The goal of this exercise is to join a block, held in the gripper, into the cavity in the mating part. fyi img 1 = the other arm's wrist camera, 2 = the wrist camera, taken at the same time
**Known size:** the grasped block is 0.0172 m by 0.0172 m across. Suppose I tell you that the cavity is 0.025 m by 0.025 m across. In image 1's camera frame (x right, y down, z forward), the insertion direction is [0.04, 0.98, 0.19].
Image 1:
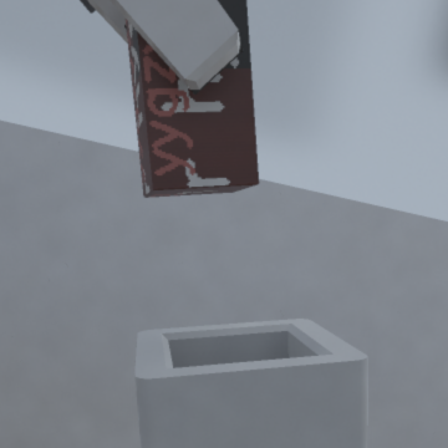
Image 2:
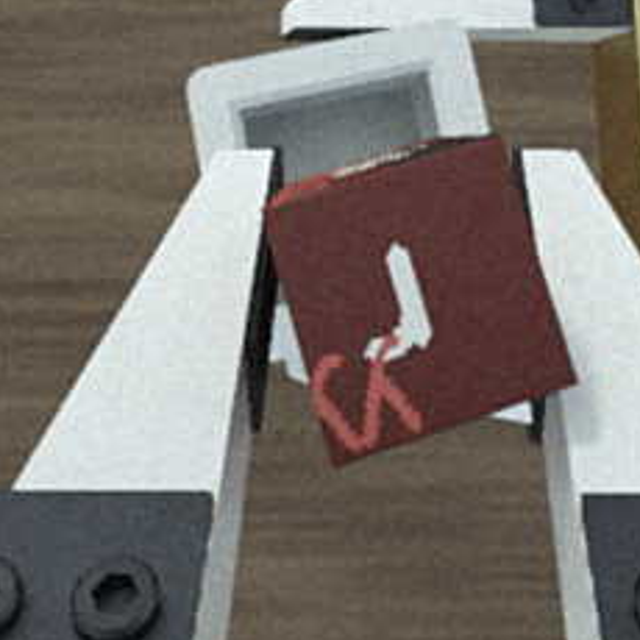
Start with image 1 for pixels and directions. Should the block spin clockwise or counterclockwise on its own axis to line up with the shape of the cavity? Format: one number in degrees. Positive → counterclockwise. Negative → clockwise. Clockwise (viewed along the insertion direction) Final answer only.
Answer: -5
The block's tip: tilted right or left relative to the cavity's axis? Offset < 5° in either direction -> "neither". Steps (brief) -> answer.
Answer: Tip at (197, 191)
10 mm back along its center line: (192, 131)
If it were straight, that would be at (194, 131)
The difference has a component of 1.8 px left
At about 5.91 px/mm, that's 1.8 / 5.91 = 0.3 mm
Its rear end leans asin(0.3 / 10) = 2° that way, so its tip points right
Answer: neither
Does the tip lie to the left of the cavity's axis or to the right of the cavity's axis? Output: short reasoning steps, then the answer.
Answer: Tip at (197, 191), cavity at (238, 342)
Gap along the axis ≈ 27.4 mm
Pushed straight in, it lands at (206, 345)
Its miss has a component of 31.9 px left
Scale that way ≈ 5.45 px/mm
Offset = 31.9 / 5.45 = 5.9 mm
Answer: Left
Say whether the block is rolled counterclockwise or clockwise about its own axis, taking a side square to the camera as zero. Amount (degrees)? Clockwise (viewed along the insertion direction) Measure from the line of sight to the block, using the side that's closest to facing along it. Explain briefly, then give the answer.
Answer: Across its tip, its midline runs from (147, 194) to (245, 188)
Square to the camera, that would run from (147, 195) to (247, 188)
So it's rolled about 10° counterclockwise
Answer: 10° counterclockwise
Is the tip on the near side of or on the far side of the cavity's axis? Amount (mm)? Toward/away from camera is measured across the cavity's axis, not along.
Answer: 1.2 mm to the near side
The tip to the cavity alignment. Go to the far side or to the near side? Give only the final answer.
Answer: Far side
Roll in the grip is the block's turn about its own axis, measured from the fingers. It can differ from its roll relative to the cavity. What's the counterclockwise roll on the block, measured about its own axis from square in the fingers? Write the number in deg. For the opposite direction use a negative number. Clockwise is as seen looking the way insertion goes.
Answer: 17
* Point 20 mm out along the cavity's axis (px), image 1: (233, 233)
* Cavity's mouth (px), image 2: (353, 185)
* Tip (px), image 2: (382, 240)
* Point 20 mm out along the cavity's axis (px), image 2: (362, 185)
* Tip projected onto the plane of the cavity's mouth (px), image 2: (367, 231)
